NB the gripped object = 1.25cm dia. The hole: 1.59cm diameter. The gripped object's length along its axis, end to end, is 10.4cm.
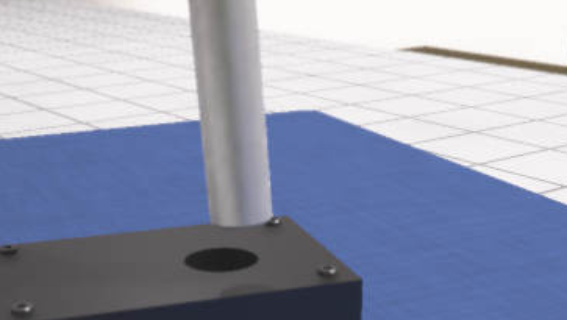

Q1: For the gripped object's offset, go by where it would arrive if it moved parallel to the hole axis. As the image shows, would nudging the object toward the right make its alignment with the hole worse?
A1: Yes
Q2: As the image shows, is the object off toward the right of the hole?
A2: Yes
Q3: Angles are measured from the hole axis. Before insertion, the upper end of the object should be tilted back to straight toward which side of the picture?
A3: Right
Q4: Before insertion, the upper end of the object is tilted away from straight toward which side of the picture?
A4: Left
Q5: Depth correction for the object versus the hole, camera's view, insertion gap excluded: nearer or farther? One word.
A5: farther
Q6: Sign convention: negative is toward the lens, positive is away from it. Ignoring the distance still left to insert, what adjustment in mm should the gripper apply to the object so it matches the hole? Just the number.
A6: 7.9
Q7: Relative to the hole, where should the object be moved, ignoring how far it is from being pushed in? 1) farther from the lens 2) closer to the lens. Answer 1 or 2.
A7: 1
